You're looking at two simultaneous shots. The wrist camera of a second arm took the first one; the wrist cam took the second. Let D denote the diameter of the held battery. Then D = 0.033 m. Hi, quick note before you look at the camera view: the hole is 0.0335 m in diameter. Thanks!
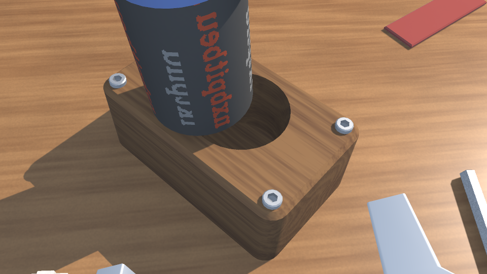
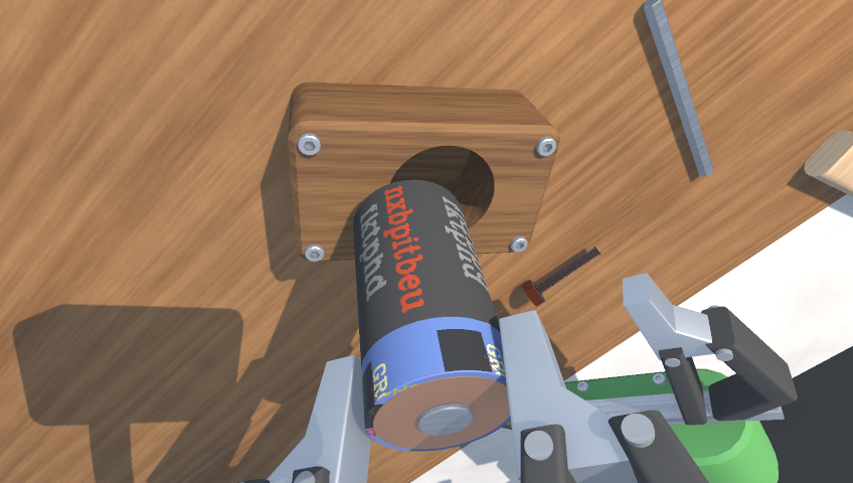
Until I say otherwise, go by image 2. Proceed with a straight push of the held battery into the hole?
No. Swing the held battery's back end 3.8° to the right and 4.0° toward the viewer, pivoting on its tip. Move the held battery 12.3 mm to the right and 2.6 mm toward the viewer. Then push it straight in.
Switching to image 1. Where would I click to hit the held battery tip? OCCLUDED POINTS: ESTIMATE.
x=201, y=94
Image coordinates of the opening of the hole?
x=240, y=108
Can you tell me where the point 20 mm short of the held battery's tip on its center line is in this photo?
x=193, y=49
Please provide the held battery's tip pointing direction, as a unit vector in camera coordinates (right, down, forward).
[0.05, 0.57, 0.82]
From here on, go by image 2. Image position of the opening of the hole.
x=441, y=195
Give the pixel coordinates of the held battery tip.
x=408, y=224
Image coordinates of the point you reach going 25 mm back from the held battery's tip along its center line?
x=420, y=286
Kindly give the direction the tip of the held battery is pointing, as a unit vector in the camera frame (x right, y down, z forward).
[-0.16, -0.67, 0.72]
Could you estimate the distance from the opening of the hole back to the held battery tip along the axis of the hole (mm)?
4.5
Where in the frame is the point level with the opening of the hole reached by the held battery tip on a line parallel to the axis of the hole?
x=406, y=215
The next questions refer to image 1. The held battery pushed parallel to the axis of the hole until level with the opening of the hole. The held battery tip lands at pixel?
x=202, y=103
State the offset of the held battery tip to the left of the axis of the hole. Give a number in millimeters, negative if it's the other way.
12.4
